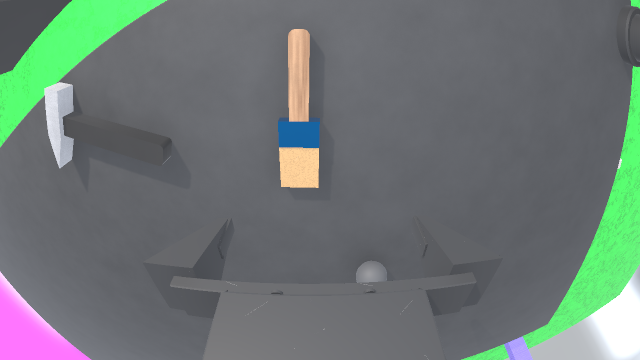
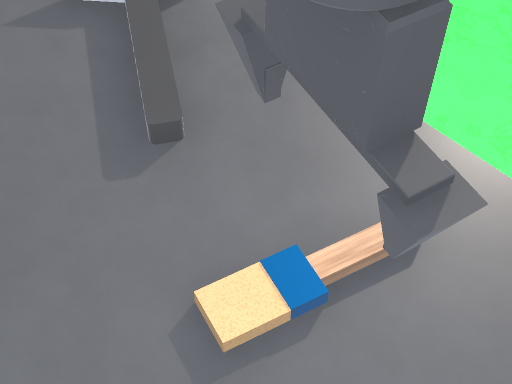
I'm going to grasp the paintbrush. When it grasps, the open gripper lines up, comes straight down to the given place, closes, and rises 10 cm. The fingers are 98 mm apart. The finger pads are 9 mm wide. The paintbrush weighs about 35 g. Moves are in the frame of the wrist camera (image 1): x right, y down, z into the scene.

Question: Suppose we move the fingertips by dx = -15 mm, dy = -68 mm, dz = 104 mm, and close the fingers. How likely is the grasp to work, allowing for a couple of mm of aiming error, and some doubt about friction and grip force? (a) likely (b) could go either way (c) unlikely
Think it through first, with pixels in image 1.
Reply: Open fingertips: (252, 133) and (358, 130)
Their height above the table: 17 mm
Way in: clear.
Between the pads: nothing. They close 4 mm short of it.
Answer: c

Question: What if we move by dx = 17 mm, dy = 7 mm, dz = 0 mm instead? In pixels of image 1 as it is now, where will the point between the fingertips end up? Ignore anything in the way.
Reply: (353, 236)

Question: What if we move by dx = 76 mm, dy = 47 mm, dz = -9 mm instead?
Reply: (453, 302)

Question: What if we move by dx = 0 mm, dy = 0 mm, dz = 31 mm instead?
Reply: (322, 216)

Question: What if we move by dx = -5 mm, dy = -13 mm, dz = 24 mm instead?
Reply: (314, 198)
